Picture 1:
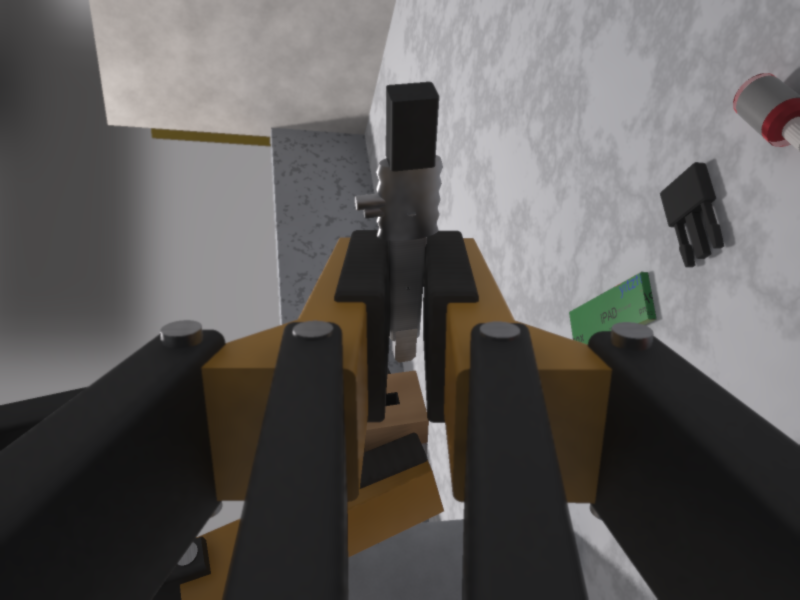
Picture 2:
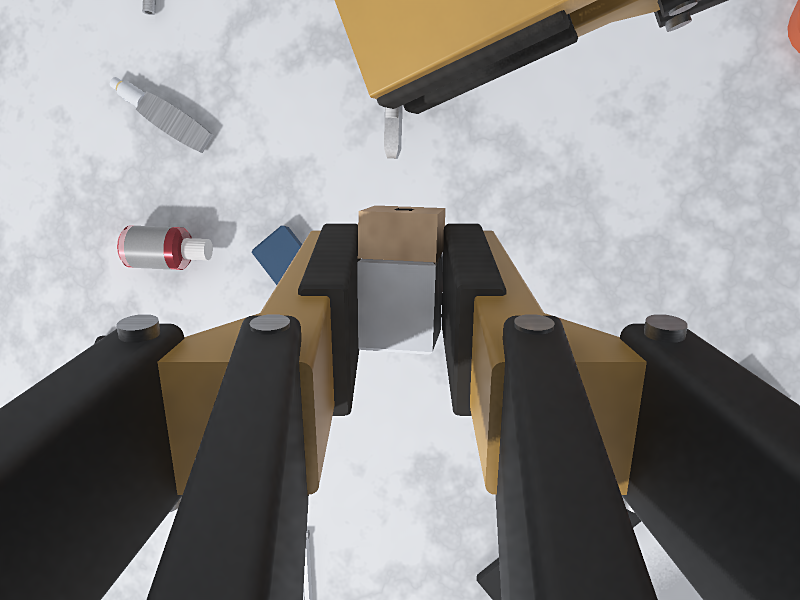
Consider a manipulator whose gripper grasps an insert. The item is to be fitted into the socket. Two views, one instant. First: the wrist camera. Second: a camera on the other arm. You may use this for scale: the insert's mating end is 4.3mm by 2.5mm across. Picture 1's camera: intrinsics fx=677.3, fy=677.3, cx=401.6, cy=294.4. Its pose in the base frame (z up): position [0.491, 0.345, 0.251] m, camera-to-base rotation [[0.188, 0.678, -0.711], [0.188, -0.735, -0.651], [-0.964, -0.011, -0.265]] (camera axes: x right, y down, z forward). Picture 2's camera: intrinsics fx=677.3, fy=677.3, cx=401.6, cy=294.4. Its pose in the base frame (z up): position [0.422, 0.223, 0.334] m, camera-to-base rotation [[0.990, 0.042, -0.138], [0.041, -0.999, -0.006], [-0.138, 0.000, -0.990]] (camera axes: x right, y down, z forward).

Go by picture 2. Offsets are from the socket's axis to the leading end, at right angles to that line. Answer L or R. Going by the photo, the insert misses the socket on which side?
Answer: L
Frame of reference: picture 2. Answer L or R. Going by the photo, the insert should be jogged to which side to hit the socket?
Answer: R
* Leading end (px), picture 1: (404, 358)
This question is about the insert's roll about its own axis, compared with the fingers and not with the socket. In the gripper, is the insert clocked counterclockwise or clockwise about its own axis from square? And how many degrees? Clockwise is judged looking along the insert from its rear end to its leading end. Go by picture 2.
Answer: 12° counterclockwise
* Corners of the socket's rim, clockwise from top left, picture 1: (375, 396), (396, 392), (398, 403), (377, 406)
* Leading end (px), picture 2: (392, 158)
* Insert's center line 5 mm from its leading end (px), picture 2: (393, 129)
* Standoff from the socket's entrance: 8.7 mm
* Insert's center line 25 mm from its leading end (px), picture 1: (406, 266)
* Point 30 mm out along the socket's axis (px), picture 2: (409, 28)
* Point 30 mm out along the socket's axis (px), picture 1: (384, 296)
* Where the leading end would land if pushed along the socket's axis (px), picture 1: (403, 385)
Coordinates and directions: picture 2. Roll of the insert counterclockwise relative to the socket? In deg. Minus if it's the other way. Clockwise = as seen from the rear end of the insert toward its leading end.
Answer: +1
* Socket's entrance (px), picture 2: (404, 209)
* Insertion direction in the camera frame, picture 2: [-0.03, 0.98, 0.20]
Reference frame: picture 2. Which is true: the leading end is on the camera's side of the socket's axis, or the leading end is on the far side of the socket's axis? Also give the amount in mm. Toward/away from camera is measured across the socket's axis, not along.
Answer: 4.5 mm to the far side
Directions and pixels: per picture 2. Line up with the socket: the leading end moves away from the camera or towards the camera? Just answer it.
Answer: Towards
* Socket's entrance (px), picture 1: (387, 399)
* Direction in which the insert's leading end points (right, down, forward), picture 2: [-0.03, 0.98, 0.18]
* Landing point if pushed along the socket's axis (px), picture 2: (391, 207)
